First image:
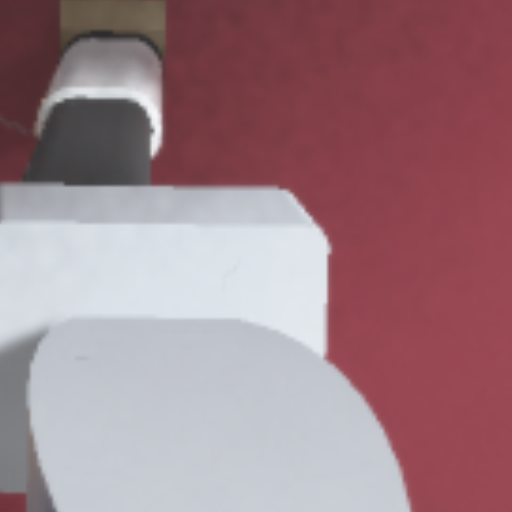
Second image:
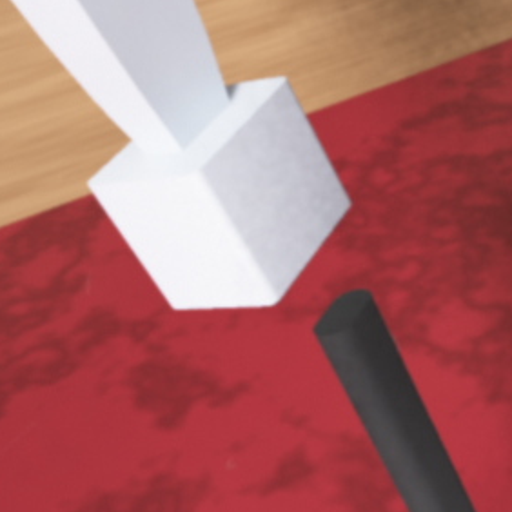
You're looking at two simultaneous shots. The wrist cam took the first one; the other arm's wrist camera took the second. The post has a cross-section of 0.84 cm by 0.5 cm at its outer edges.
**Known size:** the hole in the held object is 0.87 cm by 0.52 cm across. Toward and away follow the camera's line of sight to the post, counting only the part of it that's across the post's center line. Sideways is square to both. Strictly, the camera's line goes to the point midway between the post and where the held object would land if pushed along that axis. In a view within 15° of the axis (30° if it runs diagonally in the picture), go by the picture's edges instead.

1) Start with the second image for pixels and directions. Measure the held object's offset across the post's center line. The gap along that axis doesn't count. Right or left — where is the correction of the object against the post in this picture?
Right
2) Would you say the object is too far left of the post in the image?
Yes
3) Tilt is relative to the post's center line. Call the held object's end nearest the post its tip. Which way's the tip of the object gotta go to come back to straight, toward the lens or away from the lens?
Toward
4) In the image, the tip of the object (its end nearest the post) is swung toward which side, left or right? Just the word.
right
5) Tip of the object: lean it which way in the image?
Left
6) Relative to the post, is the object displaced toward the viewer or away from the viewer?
Toward the viewer
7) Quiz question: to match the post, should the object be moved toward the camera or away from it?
Away from it
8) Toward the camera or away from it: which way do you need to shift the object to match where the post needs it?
Away
